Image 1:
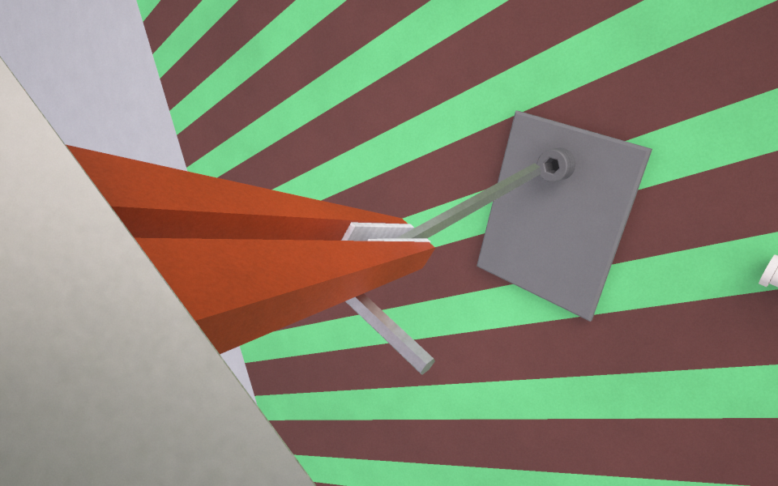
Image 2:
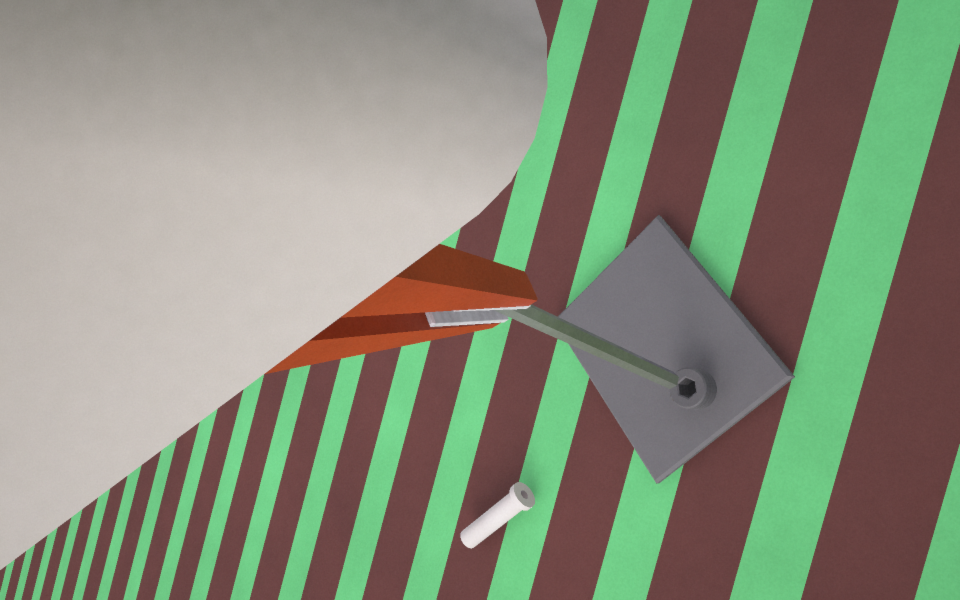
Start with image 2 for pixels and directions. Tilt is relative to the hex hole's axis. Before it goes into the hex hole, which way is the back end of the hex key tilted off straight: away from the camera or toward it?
The back end is tilted 8° away from the camera.
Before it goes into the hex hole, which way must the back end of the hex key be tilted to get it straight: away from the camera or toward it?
The back end must be tilted 8° toward the camera.
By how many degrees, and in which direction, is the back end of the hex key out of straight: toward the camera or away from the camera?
8°, away from the camera
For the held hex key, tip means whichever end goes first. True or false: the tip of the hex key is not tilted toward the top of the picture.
True
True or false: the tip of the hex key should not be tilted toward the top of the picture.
False
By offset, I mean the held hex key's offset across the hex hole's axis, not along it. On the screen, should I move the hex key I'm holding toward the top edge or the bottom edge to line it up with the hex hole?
bottom
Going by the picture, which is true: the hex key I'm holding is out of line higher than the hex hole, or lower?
higher
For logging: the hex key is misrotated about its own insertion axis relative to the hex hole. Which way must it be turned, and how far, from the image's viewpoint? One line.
counterclockwise 15 degrees
